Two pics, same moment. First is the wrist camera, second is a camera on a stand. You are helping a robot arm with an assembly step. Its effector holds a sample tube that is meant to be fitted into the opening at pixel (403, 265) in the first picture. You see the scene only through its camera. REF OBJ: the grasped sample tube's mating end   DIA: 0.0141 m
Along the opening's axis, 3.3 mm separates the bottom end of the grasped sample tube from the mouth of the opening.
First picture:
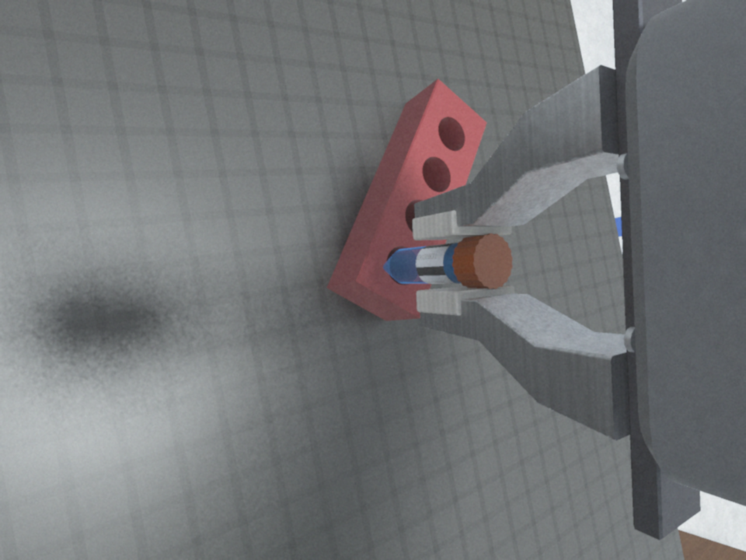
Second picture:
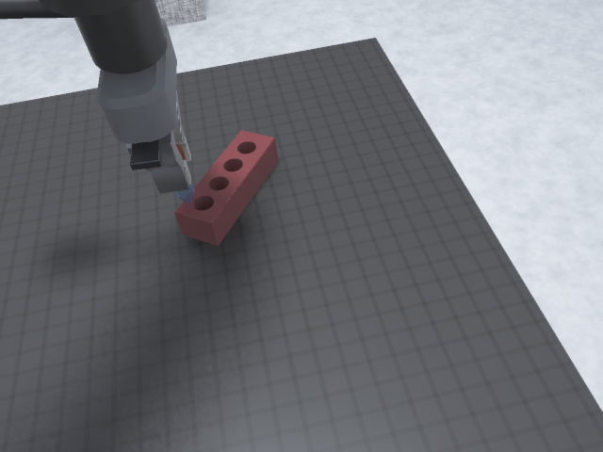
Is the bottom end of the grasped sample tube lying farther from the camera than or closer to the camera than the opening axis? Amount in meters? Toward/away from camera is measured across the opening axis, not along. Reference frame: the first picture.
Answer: 0.0111 m closer
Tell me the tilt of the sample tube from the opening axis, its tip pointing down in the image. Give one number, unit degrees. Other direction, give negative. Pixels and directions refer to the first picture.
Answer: -6
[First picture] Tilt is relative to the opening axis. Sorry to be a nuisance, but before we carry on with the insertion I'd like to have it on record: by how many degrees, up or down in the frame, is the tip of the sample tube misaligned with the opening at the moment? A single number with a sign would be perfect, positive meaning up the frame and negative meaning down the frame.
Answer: +6°
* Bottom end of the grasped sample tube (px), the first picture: (386, 267)
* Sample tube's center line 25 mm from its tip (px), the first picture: (422, 265)
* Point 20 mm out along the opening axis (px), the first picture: (431, 258)
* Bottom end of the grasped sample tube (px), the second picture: (189, 202)
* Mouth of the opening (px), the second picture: (203, 203)
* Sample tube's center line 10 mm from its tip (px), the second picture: (186, 195)
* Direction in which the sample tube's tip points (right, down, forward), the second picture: [0.06, 0.59, 0.80]
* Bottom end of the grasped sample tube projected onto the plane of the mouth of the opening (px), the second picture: (190, 205)
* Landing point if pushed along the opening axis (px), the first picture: (382, 268)
